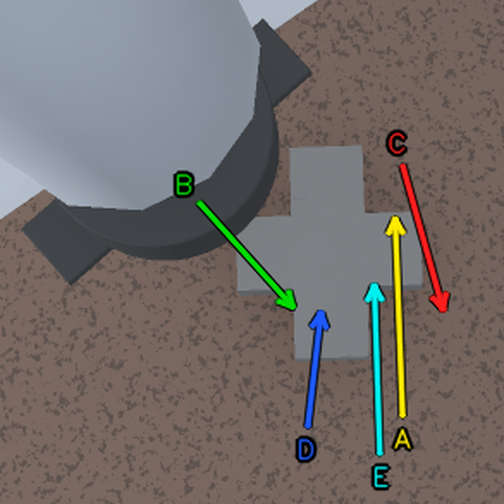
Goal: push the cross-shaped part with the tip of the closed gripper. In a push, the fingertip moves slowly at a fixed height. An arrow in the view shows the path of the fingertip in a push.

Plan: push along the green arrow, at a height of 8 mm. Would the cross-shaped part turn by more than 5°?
Yes.
